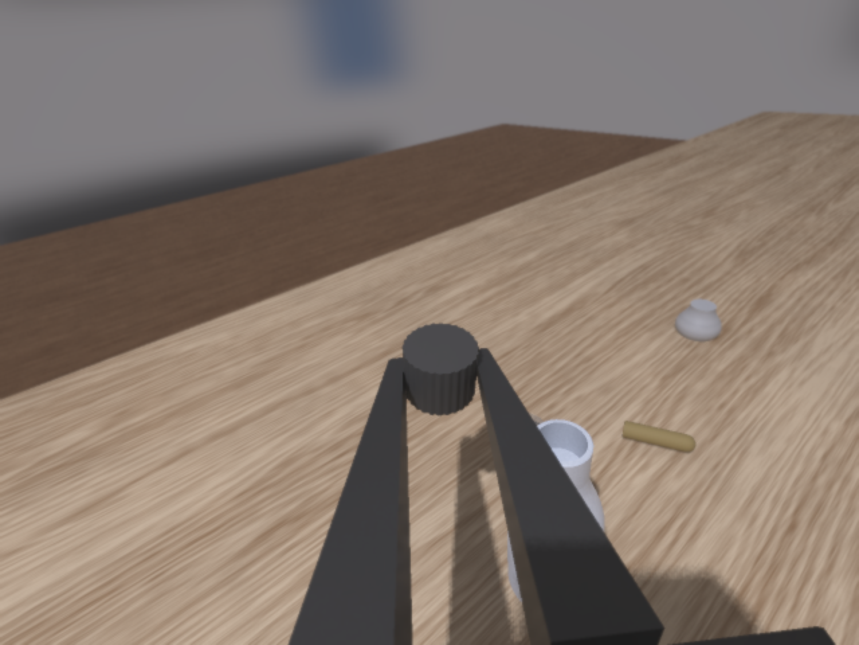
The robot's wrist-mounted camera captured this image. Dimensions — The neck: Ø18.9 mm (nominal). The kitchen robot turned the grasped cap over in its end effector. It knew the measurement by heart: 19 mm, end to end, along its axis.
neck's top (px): [561, 441]
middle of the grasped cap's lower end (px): [439, 387]
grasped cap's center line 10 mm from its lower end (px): [440, 366]
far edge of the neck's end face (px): [557, 418]
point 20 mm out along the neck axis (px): [565, 392]
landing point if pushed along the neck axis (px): [442, 405]
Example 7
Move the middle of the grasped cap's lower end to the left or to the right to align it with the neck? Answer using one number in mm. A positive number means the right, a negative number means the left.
38.6
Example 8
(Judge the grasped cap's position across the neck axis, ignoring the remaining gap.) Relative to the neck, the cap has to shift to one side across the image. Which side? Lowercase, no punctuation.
right
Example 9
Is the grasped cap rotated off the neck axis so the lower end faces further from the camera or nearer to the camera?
further
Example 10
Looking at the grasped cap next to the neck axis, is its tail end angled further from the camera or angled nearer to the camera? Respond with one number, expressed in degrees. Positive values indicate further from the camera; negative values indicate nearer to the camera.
-5
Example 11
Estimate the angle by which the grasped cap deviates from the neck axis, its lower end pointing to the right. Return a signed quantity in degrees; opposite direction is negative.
-6
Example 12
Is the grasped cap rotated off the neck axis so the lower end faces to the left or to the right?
left
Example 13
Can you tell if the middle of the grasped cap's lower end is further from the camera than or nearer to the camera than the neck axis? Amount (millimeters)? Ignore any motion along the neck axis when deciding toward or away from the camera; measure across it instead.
further, 15.2 mm
